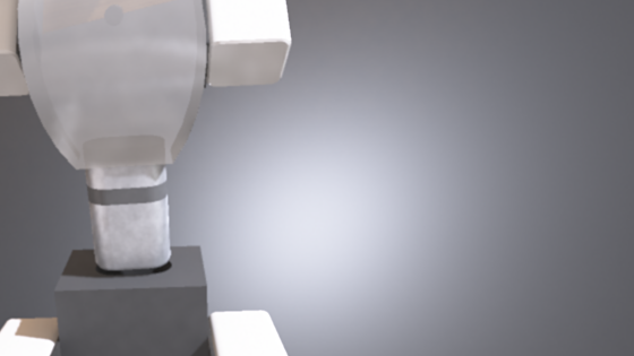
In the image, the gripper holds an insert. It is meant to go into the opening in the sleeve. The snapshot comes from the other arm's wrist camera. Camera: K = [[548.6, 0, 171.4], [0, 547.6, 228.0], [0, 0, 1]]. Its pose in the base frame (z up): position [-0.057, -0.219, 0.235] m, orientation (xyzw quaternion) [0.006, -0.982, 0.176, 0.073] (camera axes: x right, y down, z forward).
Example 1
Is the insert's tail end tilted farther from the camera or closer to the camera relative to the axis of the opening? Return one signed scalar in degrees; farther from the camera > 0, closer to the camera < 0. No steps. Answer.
-6
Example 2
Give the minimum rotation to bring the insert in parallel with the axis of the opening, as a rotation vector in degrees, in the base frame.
[6, 0, -2]
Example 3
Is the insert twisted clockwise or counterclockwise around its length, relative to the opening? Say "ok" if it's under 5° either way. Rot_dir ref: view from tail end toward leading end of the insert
ok
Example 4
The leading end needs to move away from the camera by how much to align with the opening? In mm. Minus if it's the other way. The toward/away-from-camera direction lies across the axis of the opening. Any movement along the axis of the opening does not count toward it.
2.0
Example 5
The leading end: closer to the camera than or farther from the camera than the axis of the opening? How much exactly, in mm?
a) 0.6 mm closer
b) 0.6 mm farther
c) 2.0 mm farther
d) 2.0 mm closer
d
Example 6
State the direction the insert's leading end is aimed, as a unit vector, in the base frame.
[-0.13, 0.71, -0.69]
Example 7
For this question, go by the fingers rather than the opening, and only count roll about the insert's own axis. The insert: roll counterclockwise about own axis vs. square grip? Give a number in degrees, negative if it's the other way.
2
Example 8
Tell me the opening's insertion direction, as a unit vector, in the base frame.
[-0.11, 0.78, -0.62]
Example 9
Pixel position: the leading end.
(133, 259)
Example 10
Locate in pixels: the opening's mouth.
(133, 266)
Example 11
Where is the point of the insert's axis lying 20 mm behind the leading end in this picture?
(124, 155)
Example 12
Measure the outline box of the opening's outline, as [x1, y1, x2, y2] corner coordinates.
[95, 257, 171, 275]
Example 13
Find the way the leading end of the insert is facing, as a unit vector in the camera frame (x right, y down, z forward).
[0.04, 0.91, 0.41]
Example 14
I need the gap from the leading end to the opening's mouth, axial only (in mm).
2.1
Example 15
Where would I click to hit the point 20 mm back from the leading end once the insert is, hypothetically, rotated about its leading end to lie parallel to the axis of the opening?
(127, 152)
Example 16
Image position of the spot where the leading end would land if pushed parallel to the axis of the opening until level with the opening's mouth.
(133, 270)
